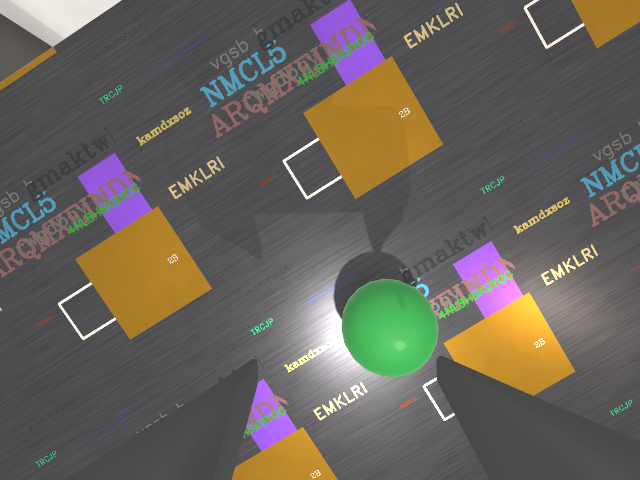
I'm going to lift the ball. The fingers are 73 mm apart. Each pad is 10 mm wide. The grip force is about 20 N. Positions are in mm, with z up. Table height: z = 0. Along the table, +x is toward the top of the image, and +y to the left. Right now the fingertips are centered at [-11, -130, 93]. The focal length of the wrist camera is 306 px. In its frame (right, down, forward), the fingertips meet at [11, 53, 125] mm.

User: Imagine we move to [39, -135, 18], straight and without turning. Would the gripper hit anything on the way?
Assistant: No
